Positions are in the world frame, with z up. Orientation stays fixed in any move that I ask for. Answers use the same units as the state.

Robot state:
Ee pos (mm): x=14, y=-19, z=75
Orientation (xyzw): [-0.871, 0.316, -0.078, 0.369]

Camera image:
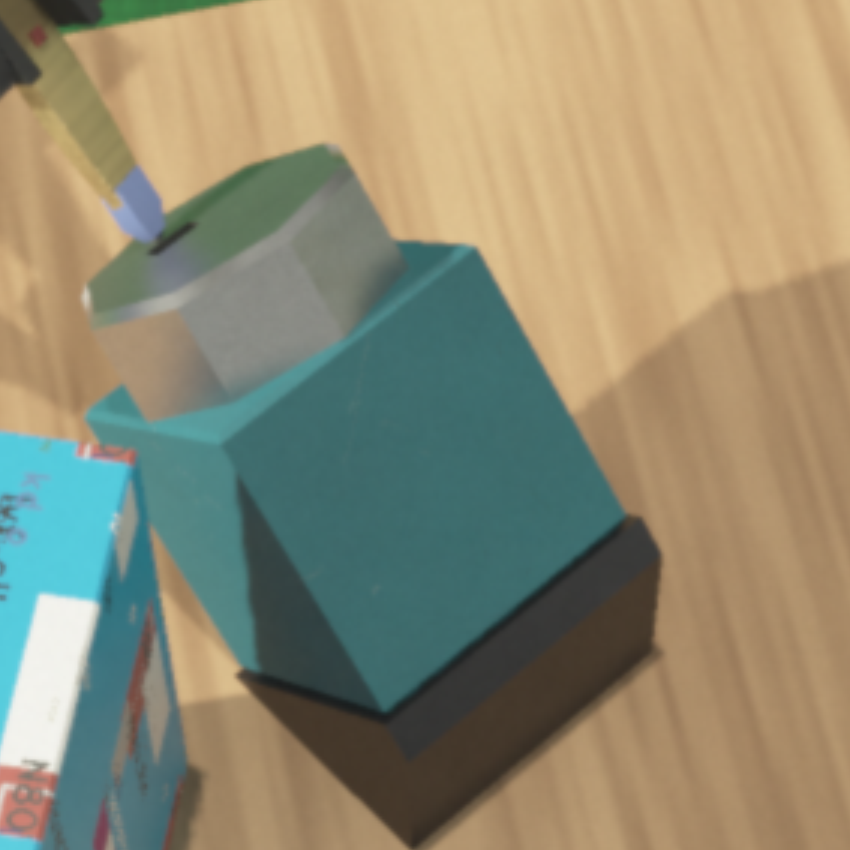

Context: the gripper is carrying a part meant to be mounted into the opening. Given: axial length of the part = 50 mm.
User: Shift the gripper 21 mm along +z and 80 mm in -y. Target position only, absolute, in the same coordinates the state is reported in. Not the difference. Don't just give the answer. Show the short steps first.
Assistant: Now at x=14, y=-19, z=75
Move by x=0, y=-80, z=21
x: 14 + 0 = 14
y: -19 - 80 = -99
z: 75 + 21 = 96
Answer: x=14, y=-99, z=96
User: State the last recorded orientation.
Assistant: [-0.871, 0.316, -0.078, 0.369]
